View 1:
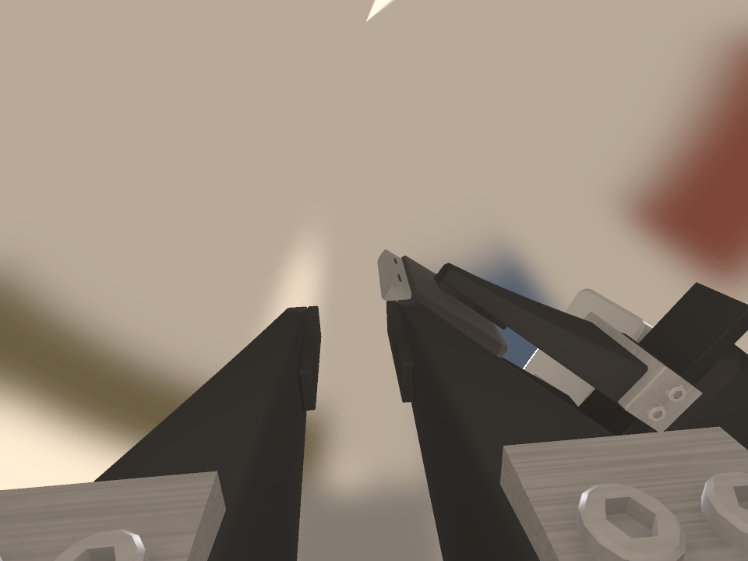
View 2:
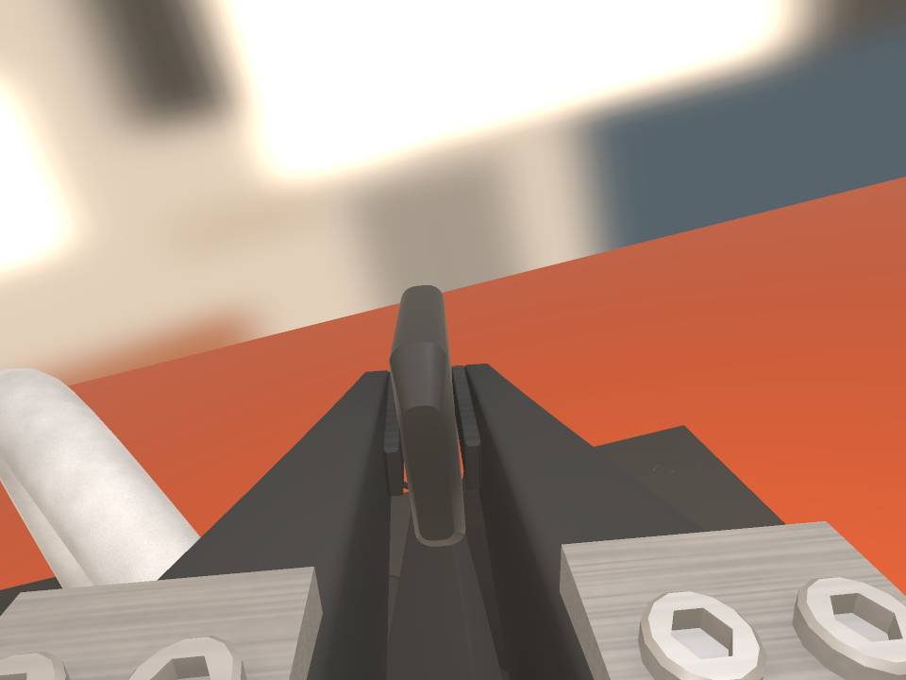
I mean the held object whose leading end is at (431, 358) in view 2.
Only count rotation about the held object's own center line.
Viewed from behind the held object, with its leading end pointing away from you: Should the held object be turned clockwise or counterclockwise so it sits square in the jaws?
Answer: Clockwise
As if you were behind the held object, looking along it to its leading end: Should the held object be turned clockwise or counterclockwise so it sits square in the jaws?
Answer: Clockwise
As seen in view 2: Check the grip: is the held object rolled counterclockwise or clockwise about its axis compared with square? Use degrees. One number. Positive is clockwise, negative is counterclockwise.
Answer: -3
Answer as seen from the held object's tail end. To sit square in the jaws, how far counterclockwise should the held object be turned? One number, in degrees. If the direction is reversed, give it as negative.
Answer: -3
